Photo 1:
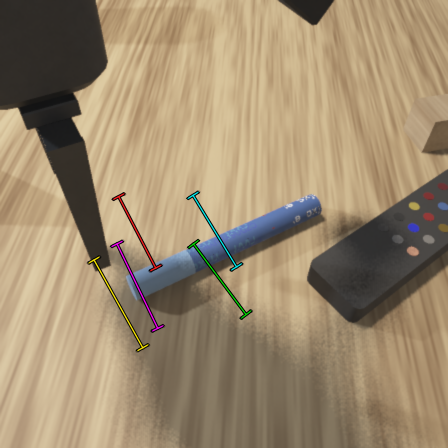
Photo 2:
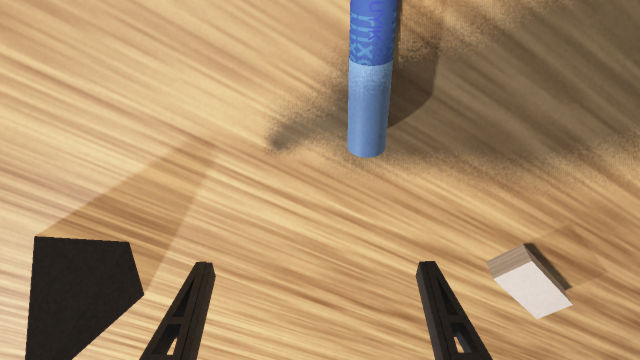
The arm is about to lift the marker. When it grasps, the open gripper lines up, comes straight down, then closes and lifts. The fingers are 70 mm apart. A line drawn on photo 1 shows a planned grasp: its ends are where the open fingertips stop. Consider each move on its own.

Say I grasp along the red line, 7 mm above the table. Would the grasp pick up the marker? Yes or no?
No

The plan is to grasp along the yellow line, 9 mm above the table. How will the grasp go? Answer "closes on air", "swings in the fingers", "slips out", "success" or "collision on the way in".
closes on air
